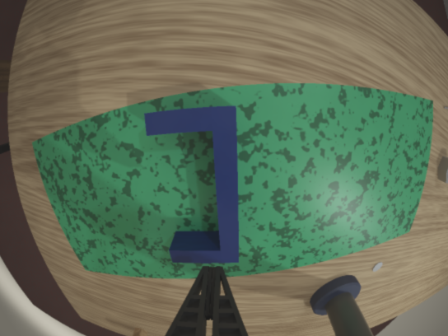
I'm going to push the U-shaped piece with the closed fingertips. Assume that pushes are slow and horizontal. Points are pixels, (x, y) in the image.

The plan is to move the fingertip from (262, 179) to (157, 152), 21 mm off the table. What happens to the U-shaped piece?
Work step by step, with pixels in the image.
In the image, it goes mostly left.
The center of mass is at (211, 191).
The push's line passes above the center of mass.
Pushing left, above the center of mass, turns it counterclockwise.
Answer: It slides, and turns counterclockwise by about 40° (seen from above).
